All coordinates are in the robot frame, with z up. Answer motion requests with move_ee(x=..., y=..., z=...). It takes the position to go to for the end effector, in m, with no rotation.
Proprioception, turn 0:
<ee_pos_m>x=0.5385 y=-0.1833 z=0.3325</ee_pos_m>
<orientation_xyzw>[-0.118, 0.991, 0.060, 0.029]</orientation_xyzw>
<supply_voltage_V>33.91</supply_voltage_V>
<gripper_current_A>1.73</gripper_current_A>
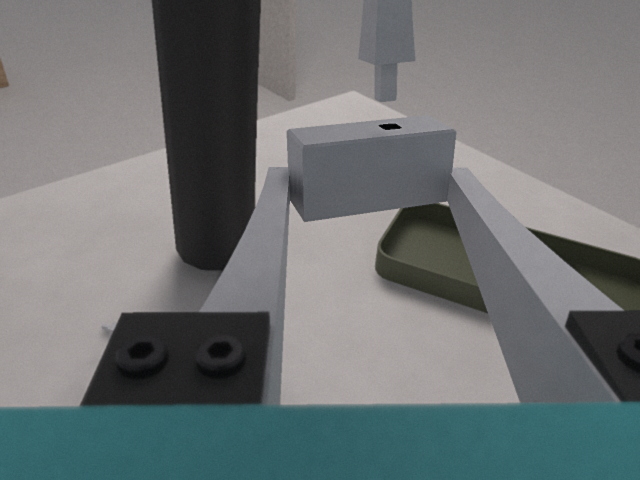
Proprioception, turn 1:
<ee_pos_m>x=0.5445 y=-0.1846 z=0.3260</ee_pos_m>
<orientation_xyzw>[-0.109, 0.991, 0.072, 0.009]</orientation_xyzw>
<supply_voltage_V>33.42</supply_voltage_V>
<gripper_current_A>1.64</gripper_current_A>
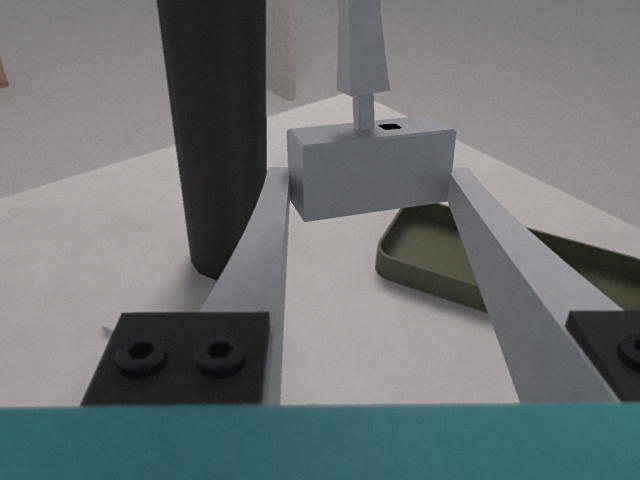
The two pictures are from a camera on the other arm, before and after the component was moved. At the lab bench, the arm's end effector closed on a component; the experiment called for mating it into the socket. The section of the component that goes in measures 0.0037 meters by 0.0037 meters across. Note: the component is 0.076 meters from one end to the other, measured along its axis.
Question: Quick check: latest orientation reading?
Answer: [-0.109, 0.991, 0.072, 0.009]
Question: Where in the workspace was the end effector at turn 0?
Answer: x=0.5385 y=-0.1833 z=0.3325
